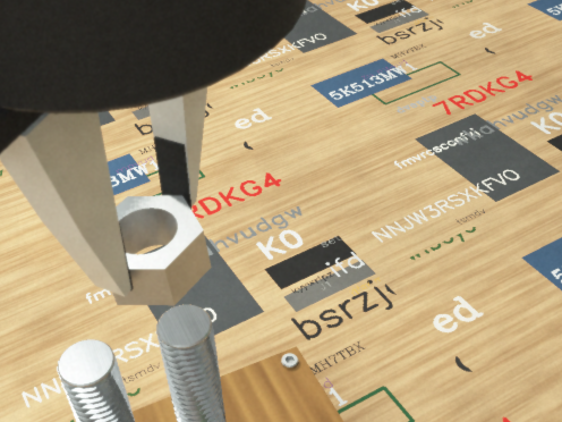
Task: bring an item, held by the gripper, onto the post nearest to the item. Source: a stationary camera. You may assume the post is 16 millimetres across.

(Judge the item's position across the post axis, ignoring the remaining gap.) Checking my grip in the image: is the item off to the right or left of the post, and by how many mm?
Left, 4.5 mm
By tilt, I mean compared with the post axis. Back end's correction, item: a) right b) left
a
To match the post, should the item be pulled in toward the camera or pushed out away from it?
Pulled in
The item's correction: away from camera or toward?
Toward the camera.
